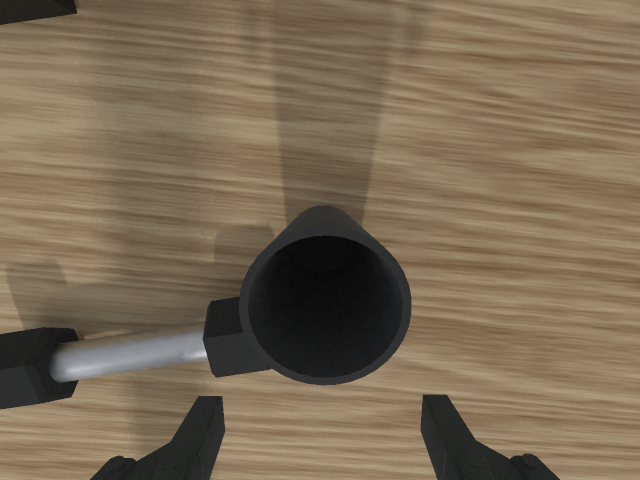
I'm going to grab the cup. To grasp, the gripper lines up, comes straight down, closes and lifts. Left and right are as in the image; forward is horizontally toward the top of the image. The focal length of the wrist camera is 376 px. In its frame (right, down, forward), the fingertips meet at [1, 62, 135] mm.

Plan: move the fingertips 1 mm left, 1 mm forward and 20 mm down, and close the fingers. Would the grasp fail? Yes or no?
Yes
